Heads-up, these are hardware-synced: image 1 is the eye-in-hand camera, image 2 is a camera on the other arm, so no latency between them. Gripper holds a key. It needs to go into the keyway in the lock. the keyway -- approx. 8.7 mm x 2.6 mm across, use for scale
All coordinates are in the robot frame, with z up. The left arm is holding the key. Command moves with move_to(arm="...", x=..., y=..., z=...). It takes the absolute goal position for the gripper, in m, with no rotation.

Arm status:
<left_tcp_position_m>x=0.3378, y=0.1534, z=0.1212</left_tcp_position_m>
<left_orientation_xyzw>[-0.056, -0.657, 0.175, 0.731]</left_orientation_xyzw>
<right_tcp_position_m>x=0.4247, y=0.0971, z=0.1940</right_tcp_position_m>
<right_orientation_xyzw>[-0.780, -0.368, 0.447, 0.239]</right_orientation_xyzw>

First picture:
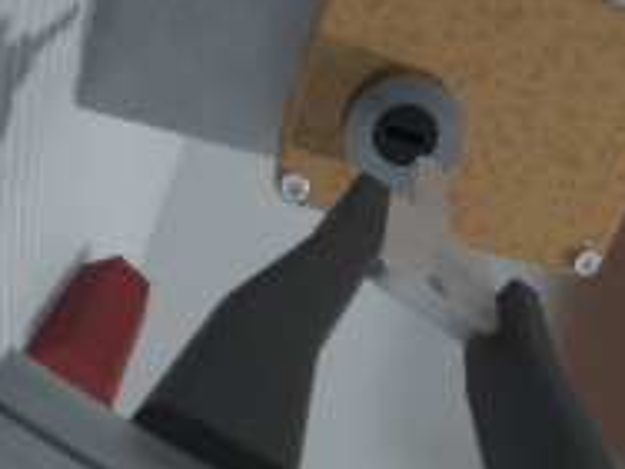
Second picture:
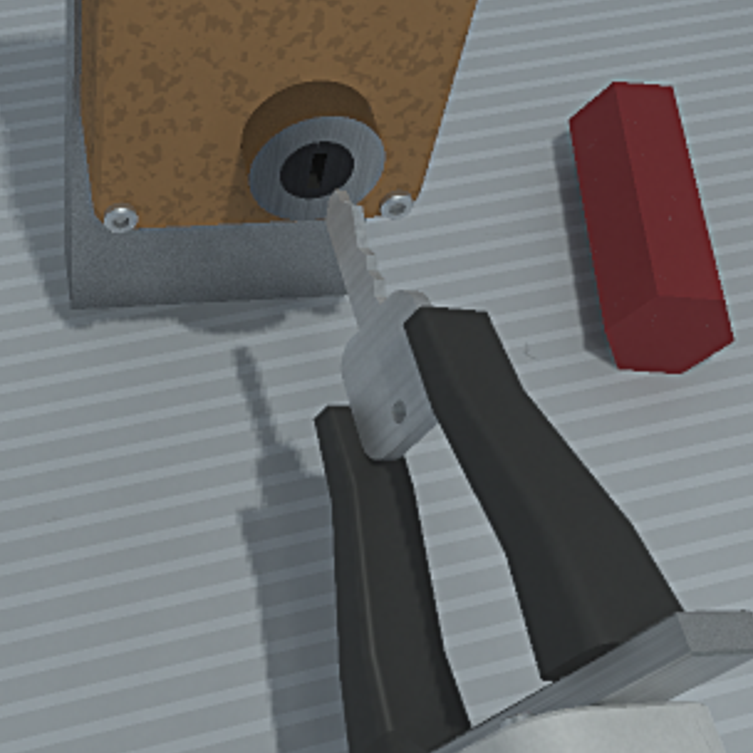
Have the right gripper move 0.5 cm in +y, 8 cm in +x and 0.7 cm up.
move_to(arm="right", x=0.5047, y=0.1021, z=0.2010)
